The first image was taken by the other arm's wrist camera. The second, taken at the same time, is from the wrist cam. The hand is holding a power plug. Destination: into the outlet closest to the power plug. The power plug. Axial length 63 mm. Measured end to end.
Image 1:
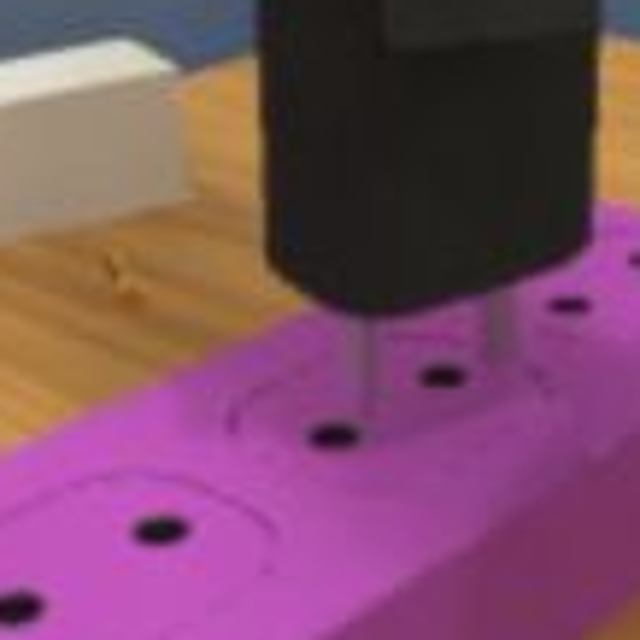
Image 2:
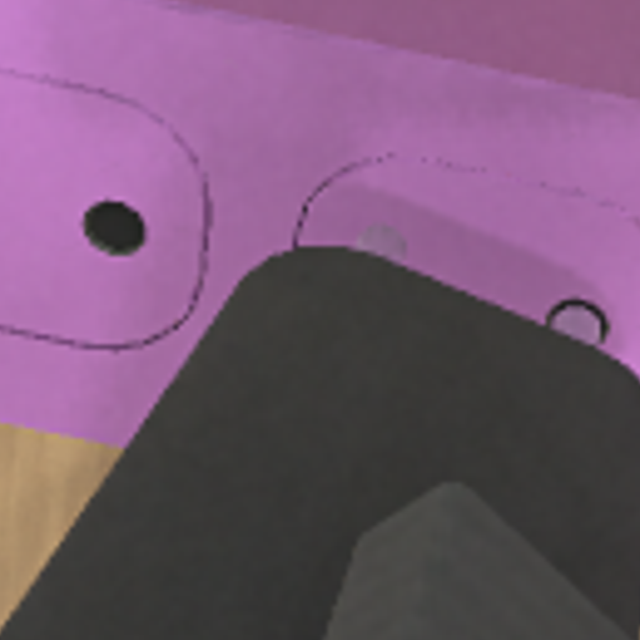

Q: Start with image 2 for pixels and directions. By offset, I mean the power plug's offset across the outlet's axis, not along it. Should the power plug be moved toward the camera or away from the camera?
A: away from the camera

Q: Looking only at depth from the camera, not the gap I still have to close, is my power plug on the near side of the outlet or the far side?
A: It's on the near side.

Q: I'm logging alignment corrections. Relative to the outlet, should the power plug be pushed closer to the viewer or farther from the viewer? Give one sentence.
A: It should be pushed farther from the viewer.

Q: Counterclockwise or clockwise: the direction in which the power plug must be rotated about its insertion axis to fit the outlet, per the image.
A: counterclockwise
